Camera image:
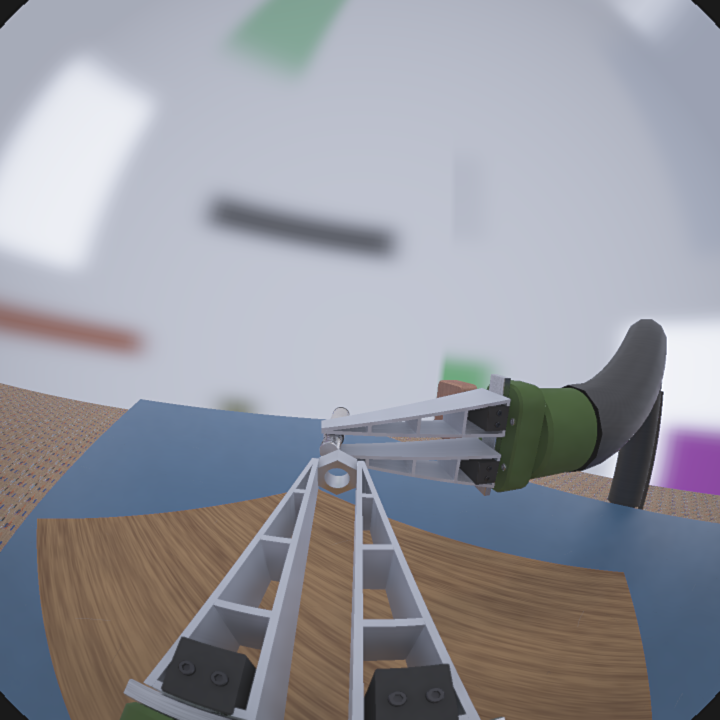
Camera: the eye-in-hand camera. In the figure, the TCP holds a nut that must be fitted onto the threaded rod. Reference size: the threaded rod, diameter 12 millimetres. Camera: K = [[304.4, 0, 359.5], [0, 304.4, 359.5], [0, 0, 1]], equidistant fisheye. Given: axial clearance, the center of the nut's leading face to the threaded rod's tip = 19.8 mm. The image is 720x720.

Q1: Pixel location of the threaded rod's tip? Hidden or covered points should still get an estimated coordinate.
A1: [329, 451]
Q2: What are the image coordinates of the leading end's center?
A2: [338, 466]
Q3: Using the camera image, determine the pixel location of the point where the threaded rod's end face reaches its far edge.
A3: [326, 459]
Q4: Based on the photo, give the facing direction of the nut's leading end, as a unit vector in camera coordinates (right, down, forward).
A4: [-0.01, -0.26, 0.97]
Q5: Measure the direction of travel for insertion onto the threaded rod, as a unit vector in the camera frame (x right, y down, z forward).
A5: [0.03, -0.10, 0.99]
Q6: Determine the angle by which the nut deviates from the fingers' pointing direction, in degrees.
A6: 1.5°
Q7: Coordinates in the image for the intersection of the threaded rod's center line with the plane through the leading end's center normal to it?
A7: [324, 465]
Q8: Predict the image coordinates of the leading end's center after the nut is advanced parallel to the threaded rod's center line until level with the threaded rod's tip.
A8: [341, 452]
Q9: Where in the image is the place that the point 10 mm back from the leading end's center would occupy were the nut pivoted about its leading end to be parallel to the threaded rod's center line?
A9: [336, 475]
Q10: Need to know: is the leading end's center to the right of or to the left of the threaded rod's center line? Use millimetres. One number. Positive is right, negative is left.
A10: 7
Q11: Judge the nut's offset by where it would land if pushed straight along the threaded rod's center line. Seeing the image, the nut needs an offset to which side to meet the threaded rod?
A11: The left
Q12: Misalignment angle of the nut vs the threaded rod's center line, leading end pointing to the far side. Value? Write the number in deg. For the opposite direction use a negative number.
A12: -8.3
